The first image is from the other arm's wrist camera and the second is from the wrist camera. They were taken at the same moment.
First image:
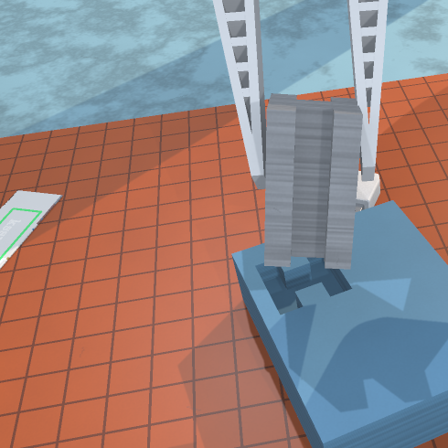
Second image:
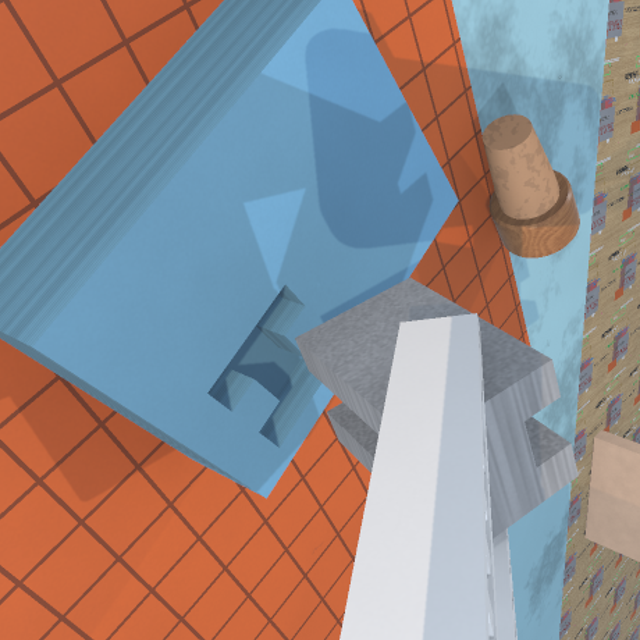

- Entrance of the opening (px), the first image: [302, 276]
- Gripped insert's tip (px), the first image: [307, 250]
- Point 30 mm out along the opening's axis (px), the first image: [293, 215]
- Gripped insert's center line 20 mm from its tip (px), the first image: [310, 194]
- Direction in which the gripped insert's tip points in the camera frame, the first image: [-0.07, 0.90, 0.43]
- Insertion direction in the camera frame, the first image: [0.06, 0.70, 0.71]
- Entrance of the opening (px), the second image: [282, 368]
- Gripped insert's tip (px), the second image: [374, 359]
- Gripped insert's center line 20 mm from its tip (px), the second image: [420, 395]
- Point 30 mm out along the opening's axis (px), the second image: [383, 410]
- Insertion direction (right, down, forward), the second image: [-0.85, -0.26, 0.46]
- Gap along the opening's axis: 21.1 mm
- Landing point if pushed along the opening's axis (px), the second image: [304, 333]
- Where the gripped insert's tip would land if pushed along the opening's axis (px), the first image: [313, 292]

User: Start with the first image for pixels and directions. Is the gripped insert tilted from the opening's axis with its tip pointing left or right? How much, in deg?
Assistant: Left, 9.6°

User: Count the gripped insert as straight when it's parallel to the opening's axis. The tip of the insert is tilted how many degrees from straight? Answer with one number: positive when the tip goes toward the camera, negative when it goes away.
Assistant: +19.0°

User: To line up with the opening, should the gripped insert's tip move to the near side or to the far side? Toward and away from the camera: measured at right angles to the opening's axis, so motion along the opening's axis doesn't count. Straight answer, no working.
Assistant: Far side

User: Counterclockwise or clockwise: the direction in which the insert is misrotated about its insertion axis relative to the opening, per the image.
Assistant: clockwise

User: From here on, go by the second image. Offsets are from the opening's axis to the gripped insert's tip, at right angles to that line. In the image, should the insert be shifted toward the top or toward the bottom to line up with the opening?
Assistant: Toward the bottom

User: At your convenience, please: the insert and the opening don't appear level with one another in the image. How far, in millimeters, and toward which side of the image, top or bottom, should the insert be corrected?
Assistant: Toward the bottom, 9.3 mm
